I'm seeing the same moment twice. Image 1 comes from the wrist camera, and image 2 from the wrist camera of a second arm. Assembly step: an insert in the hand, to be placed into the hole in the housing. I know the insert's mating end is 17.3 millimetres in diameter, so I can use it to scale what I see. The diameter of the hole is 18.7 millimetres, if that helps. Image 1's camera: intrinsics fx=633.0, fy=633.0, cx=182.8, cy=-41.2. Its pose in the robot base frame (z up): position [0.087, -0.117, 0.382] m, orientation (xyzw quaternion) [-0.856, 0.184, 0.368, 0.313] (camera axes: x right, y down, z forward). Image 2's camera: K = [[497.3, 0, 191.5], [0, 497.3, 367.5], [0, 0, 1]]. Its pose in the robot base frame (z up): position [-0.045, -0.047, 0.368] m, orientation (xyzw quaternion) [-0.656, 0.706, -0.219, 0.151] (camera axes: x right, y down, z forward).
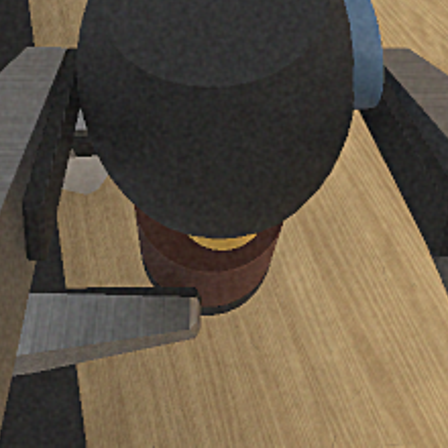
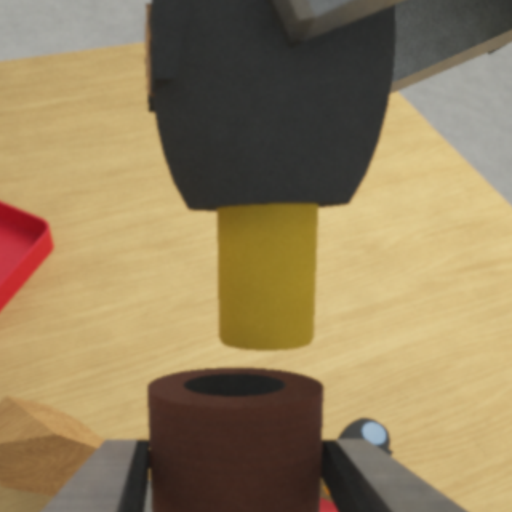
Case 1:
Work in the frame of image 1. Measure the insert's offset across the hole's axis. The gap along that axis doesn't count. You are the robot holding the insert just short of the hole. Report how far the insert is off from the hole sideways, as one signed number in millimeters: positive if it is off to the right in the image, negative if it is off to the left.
+2 mm

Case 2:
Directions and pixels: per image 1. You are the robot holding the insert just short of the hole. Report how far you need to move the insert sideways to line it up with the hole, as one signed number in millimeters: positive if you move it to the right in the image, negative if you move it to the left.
-2 mm

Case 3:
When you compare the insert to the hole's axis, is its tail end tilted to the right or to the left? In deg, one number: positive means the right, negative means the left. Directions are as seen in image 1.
-4

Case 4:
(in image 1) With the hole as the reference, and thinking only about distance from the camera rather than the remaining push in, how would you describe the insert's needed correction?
Further from the camera

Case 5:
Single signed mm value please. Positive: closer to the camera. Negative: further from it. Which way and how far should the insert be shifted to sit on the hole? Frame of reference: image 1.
-6

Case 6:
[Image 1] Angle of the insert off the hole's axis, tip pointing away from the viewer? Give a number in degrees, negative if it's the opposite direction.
0
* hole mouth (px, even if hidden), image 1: (210, 189)
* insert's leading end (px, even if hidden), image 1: (221, 204)
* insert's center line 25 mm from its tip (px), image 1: (218, 143)
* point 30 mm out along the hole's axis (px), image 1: (215, 118)
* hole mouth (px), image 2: (234, 383)
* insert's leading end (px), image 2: (265, 341)
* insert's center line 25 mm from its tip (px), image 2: (267, 197)
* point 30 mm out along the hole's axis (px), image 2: (233, 213)
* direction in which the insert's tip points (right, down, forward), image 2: [0.03, 0.97, 0.25]
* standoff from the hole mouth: 8 mm
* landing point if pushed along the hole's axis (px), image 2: (265, 380)
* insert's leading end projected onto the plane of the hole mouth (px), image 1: (219, 219)

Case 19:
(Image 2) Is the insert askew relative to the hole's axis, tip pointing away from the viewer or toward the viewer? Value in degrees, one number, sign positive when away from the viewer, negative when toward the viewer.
4

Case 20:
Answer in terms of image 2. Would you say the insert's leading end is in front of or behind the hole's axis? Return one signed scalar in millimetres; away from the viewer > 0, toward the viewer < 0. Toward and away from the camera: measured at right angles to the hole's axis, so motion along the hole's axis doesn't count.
3

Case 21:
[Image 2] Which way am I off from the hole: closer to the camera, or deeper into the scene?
Deeper into the scene.

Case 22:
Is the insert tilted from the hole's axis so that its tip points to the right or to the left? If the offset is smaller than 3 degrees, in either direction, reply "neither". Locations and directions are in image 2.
neither
